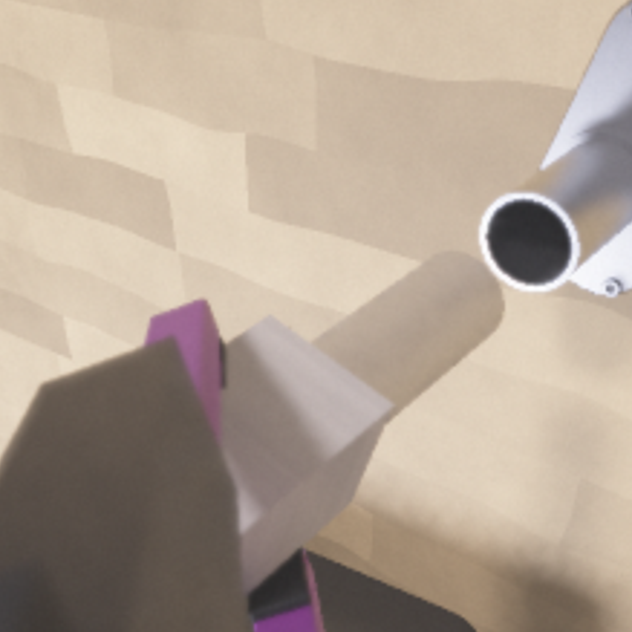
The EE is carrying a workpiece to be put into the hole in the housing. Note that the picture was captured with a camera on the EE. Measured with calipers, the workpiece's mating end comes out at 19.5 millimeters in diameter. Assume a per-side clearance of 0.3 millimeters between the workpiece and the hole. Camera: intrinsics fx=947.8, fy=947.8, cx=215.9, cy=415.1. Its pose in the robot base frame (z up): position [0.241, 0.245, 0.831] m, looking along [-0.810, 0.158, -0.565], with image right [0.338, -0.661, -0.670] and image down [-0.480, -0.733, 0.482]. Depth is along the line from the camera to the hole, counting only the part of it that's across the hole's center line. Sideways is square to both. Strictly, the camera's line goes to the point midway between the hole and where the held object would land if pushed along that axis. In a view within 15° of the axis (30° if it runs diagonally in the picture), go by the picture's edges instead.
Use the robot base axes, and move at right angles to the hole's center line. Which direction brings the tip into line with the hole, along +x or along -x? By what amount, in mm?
0.0 mm

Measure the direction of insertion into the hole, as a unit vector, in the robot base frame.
[0.00, 0.00, -1.00]

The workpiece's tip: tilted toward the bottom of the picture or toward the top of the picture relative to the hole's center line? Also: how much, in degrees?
0°

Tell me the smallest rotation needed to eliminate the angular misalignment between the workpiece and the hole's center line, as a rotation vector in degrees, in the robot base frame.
[0, 0, 0]

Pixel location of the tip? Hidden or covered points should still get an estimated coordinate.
[464, 292]

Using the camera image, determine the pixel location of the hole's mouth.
[527, 243]

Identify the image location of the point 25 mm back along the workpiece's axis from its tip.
[393, 348]

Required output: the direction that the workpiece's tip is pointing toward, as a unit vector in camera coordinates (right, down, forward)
[0.67, -0.48, 0.57]

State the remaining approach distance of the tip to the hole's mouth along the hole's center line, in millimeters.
25.9 mm

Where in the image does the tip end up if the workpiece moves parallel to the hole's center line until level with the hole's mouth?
[527, 243]
